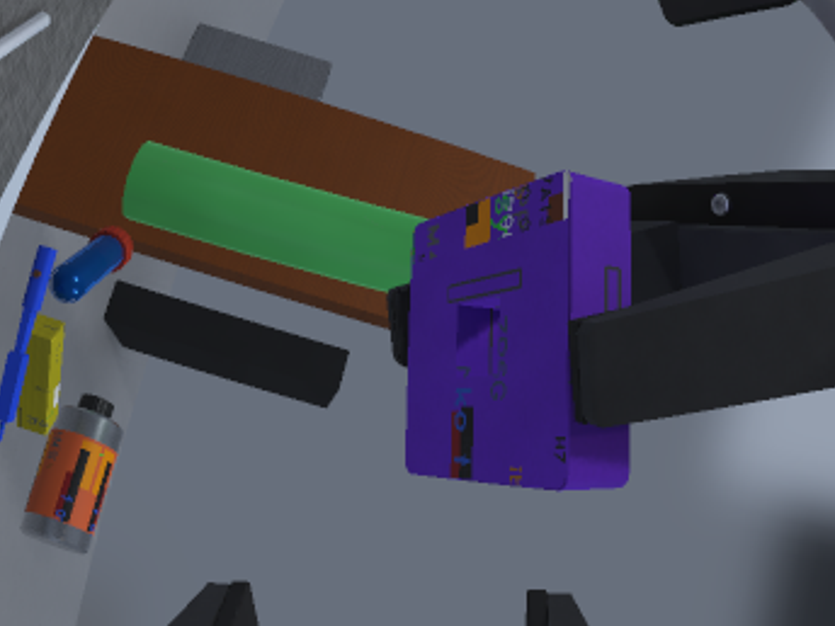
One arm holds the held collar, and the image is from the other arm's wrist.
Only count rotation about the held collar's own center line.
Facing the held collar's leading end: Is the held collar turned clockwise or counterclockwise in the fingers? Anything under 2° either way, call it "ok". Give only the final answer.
counterclockwise
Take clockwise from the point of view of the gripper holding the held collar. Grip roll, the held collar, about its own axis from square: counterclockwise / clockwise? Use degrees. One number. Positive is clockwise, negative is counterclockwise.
11.4
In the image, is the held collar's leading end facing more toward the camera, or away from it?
toward
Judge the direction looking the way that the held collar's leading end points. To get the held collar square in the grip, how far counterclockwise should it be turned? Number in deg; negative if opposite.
11.4
